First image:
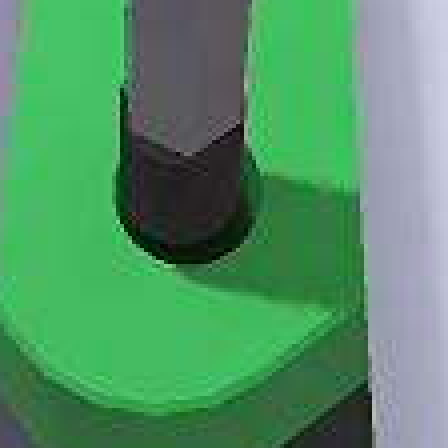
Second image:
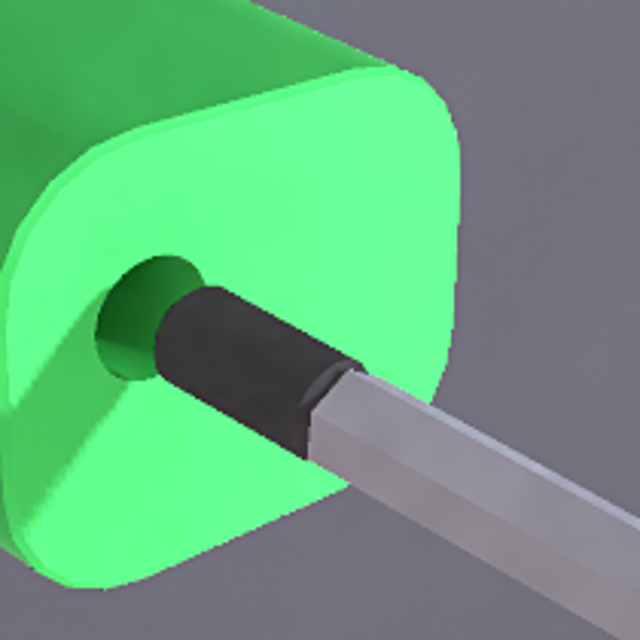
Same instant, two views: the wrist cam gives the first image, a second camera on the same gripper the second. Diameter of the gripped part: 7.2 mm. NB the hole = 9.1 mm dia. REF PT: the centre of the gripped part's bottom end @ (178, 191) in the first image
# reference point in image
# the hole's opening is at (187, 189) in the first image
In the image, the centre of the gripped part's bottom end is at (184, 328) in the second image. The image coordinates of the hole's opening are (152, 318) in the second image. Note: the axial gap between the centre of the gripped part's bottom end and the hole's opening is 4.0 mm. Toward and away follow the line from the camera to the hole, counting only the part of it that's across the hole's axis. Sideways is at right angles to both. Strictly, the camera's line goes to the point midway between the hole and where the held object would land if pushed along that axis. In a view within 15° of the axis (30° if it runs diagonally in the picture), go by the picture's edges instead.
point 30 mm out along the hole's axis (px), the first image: (194, 46)
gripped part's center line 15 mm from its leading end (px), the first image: (183, 87)
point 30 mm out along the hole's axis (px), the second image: (469, 500)
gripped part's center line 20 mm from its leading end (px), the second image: (417, 459)
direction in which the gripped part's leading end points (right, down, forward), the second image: [-0.83, -0.42, 0.37]
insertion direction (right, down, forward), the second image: [-0.78, -0.38, 0.50]
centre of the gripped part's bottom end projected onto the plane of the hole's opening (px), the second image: (145, 306)
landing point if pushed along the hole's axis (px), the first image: (178, 208)

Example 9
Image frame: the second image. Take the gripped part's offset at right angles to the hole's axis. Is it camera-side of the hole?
Yes.

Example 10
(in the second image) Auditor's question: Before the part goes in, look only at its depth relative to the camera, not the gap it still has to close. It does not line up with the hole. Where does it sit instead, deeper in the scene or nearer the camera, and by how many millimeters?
Nearer the camera, 1 mm

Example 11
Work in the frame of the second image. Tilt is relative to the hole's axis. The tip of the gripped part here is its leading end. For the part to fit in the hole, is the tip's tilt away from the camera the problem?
No

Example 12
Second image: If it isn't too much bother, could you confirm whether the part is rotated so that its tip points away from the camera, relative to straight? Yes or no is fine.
No

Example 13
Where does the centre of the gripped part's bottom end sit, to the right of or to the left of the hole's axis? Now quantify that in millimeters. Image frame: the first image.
1 mm left
